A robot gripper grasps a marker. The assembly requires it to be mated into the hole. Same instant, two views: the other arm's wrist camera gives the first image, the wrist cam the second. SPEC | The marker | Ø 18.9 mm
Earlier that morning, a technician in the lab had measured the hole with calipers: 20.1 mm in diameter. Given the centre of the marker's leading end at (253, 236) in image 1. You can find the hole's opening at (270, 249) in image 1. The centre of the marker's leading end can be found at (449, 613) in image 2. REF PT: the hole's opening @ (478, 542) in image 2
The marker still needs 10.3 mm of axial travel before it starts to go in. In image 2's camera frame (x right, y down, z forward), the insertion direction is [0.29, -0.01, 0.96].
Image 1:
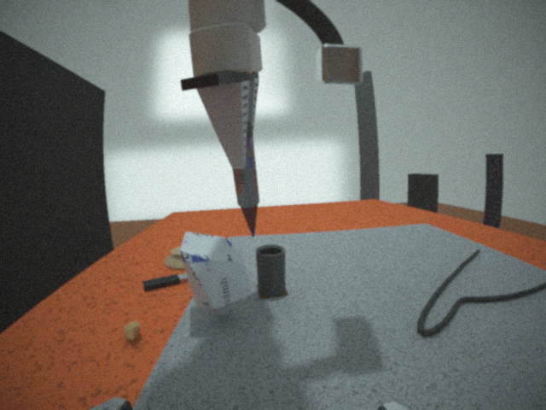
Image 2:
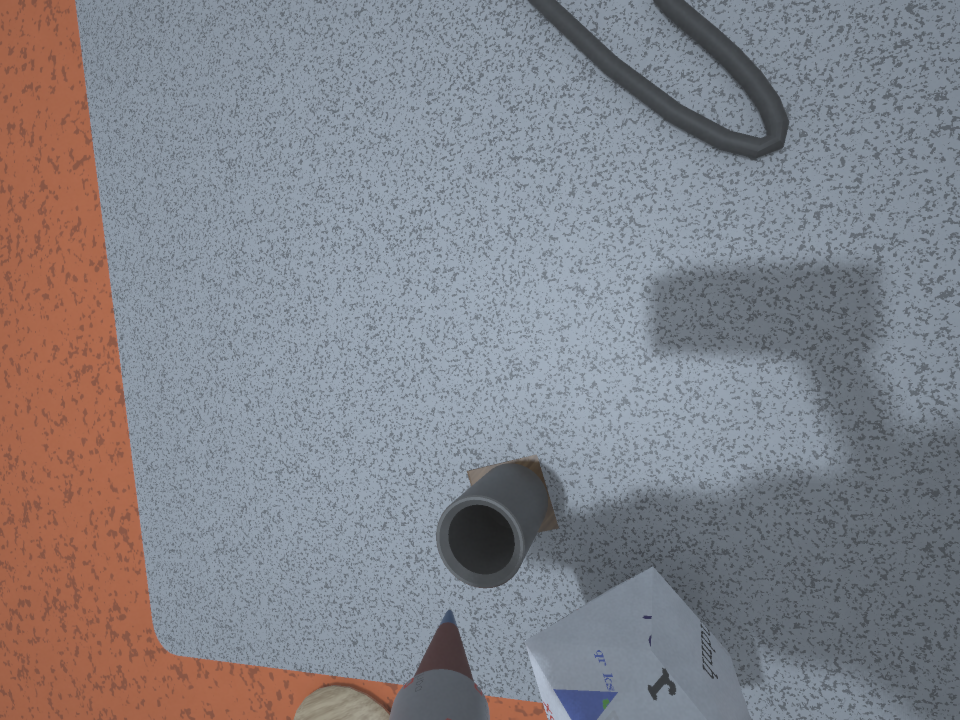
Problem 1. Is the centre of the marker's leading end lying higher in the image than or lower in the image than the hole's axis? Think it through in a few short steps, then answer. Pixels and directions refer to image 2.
Leading end at (449, 613), hole at (478, 542)
Gap along the axis ≈ 10.3 mm
Pushed straight in, it lands at (462, 594)
Its miss has a component of 55.0 px toward the bottom of the picture
Scale that way ≈ 3.49 px/mm
Offset = 55.0 / 3.49 = 15.8 mm
Answer: lower
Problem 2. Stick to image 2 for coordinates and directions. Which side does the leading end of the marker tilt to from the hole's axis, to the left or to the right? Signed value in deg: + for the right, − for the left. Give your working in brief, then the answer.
Leading end at (449, 613)
30 mm back along its center line: (442, 694)
If it were straight, that would be at (398, 689)
The difference has a component of 42.4 px to the right
At about 4.61 px/mm, that's 42.4 / 4.61 = 9.2 mm
Its back end leans asin(9.2 / 30) = 18° that way, so its leading end points to the left
Answer: -18
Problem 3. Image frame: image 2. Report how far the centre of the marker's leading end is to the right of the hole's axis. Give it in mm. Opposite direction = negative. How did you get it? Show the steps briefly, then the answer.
Leading end at (449, 613), hole at (478, 542)
Gap along the axis ≈ 10.3 mm
Pushed straight in, it lands at (462, 594)
Its miss has a component of 16.8 px to the left
Scale that way ≈ 3.36 px/mm
Offset = 16.8 / 3.36 = 5.0 mm
Answer: -5.0
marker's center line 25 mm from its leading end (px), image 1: (250, 213)
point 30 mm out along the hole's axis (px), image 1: (269, 217)
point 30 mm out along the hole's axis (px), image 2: (439, 592)
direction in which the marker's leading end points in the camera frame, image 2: [-0.02, -0.01, 1.00]
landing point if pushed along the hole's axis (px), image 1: (254, 247)
